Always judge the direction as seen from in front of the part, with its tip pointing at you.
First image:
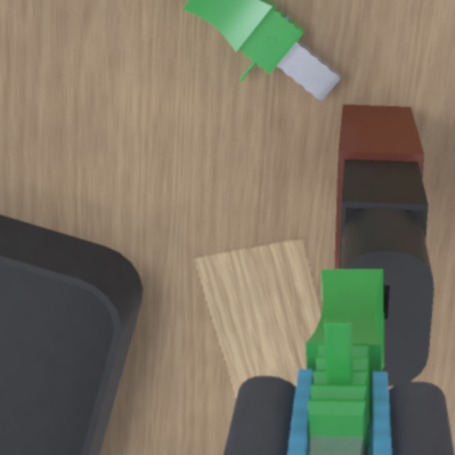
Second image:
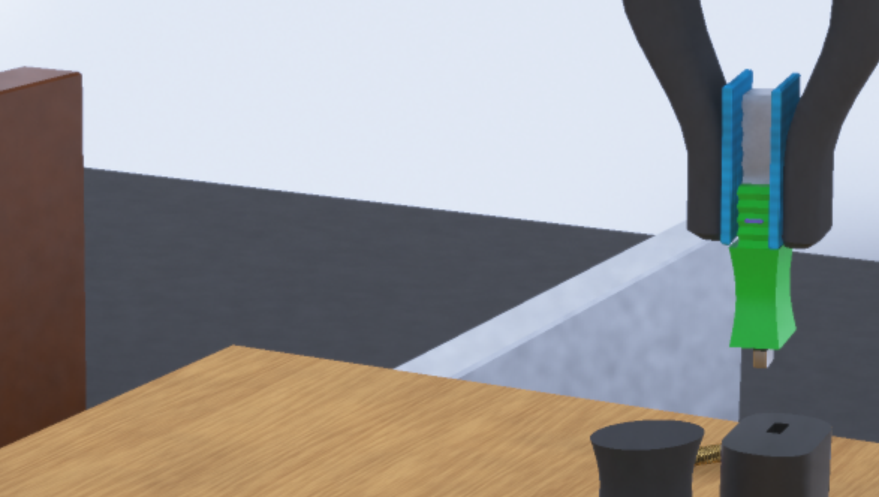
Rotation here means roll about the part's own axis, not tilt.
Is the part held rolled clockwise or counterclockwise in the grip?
Clockwise
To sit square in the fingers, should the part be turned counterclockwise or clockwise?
Counterclockwise
